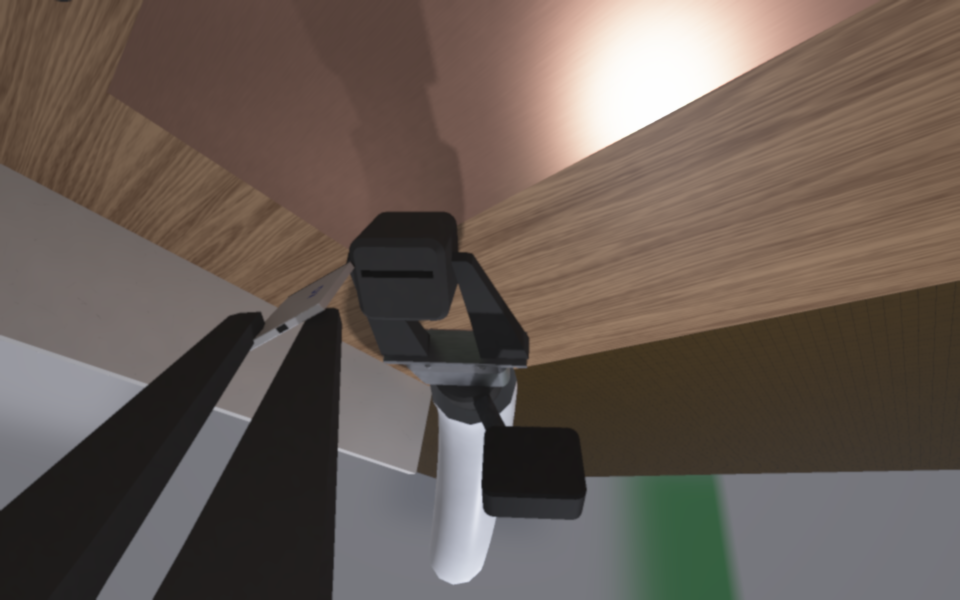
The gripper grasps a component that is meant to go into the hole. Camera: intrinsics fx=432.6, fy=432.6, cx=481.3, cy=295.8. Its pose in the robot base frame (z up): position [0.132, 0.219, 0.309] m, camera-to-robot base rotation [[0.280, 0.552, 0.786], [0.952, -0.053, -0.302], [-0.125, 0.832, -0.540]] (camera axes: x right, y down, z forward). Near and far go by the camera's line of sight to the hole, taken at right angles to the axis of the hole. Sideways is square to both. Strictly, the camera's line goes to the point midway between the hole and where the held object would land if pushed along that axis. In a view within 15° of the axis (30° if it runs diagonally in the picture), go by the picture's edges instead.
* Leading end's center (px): (321, 281)
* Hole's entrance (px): (396, 274)
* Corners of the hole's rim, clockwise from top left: (360, 270), (432, 270), (433, 278), (361, 277)
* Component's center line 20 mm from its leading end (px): (299, 308)
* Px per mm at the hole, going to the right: 3.0
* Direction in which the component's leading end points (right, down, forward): [-0.03, -0.40, 0.92]
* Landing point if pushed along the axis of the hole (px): (335, 266)
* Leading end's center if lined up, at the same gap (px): (387, 289)
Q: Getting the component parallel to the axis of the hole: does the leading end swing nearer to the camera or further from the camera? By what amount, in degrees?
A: 8.4 deg nearer
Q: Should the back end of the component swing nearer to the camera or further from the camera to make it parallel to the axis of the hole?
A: Further
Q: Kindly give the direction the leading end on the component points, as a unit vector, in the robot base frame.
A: [0.49, -0.28, -0.82]
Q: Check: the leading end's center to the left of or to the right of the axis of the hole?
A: Left
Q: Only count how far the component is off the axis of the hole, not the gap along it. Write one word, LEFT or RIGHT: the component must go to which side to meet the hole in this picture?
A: RIGHT
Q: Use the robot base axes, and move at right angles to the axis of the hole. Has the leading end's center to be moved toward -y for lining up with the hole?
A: No
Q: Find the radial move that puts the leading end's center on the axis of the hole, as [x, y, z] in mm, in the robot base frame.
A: [6.7, 19.8, 0.1]
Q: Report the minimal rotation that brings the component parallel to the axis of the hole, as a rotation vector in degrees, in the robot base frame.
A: [7, 4, 3]
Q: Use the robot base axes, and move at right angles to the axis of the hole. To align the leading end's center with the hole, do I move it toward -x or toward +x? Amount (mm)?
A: 6.7 mm +x
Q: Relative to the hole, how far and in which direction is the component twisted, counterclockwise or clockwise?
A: It's twisted 27.2° counterclockwise.
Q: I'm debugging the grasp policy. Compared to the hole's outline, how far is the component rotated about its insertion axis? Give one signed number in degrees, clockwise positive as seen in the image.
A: -27.2°
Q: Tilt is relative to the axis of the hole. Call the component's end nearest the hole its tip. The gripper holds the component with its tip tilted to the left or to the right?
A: The tip is tilted to the left.
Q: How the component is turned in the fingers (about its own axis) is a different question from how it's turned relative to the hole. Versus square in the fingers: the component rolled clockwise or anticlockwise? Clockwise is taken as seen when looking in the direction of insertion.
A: Anticlockwise
